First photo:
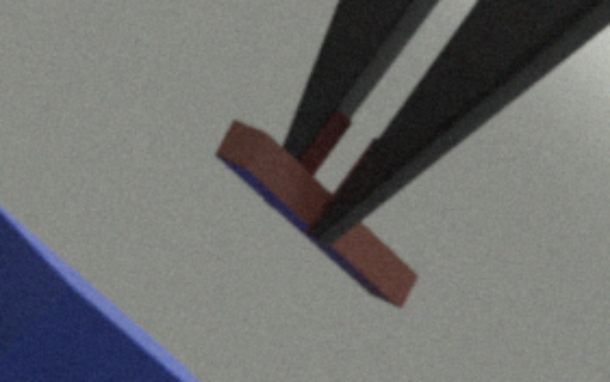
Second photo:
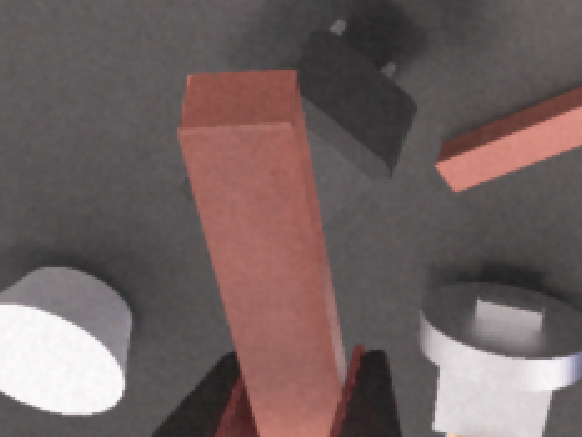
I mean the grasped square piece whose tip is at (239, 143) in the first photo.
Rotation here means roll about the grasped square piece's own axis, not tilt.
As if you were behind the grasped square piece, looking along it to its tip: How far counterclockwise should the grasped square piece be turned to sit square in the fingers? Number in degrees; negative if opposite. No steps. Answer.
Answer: 11

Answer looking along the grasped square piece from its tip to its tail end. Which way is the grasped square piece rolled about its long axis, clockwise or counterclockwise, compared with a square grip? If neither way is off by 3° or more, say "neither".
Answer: Counterclockwise

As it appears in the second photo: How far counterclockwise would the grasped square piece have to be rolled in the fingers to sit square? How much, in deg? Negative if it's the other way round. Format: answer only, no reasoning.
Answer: -11

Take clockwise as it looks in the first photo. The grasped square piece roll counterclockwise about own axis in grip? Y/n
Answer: Yes
